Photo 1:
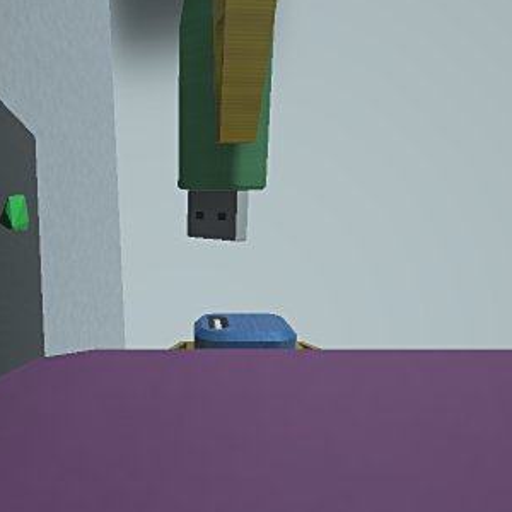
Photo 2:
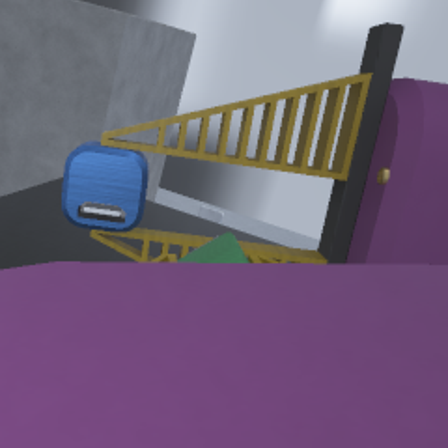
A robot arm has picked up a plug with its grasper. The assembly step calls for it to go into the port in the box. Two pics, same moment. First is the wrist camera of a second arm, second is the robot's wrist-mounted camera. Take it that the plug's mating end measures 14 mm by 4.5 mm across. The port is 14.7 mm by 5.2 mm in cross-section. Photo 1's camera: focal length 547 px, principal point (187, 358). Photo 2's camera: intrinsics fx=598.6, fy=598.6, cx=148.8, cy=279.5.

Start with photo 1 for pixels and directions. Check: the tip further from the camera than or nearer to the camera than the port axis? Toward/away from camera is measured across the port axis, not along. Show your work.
Photo 1: tip at (218, 238), port at (218, 321)
Photo 2: tip at (206, 251), port at (101, 212)
Let g be the gap along the axis, d the offset away from photo 1's camera, and s the offset to the right in photo 1
s ≈ -0.1 mm
In photo 1 it looks 15.9 mm out along the axis: 0.97 g + 0.22 d = 15.9
In photo 2 it looks 30.3 mm across the axis (right is positive): -0.98 d - 0.22 s = 30.3
Solving: g = 23.4 mm, d = -30.9 mm
So: nearer
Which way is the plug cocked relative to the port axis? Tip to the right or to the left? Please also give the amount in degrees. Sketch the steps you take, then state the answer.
Tip at (218, 238)
10 mm back along its center line: (220, 184)
If it were straight, that would be at (219, 184)
The difference has a component of 0.7 px to the right
At about 5.36 px/mm, that's 0.7 / 5.36 = 0.1 mm
Its back end leans asin(0.1 / 10) = 1° that way, so its tip points to the left
So: left, 1°
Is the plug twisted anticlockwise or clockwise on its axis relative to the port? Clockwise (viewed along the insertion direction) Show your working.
Across its tip, its midline runs from (210, 239) to (227, 238)
Matched to the port, that would run from (207, 238) to (230, 239)
So it's rolled about 39° anticlockwise
So: anticlockwise
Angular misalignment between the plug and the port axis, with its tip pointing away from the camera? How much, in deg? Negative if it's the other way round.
-1
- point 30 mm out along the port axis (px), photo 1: (220, 201)
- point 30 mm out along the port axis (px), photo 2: (92, 234)
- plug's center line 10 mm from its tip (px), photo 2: (209, 261)
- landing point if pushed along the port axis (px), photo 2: (200, 231)
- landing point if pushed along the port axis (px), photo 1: (217, 355)
